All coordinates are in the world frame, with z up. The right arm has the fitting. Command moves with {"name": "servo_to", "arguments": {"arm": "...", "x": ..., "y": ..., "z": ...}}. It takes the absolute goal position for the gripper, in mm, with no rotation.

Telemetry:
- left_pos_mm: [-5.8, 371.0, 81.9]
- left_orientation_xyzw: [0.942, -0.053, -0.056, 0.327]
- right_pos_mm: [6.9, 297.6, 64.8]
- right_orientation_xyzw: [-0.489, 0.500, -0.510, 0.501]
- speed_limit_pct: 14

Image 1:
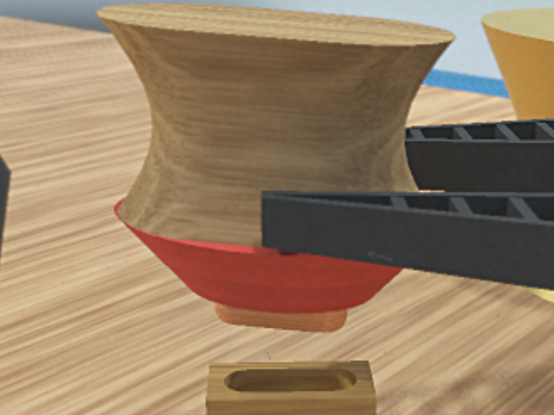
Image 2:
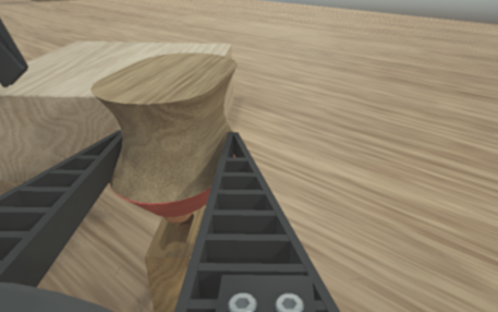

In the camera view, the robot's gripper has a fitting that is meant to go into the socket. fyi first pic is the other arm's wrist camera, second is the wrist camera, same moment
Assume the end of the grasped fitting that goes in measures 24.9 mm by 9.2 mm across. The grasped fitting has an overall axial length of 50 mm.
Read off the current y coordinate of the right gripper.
297.6
